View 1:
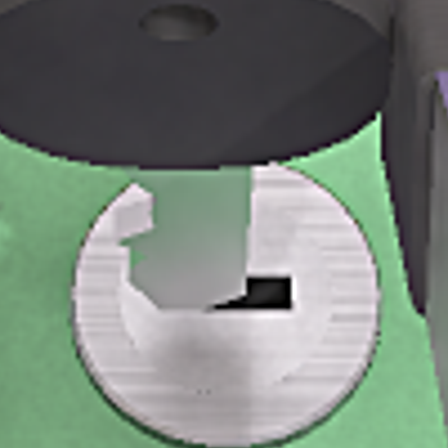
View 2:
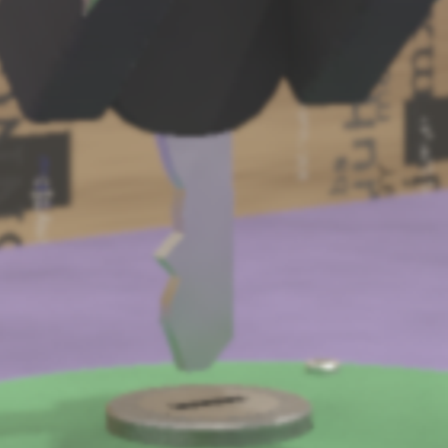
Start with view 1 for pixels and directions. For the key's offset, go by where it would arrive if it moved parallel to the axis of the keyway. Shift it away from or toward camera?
Away
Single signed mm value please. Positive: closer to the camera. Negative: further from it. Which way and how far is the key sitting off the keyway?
2.0
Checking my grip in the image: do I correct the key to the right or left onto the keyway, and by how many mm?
Right, 3.2 mm
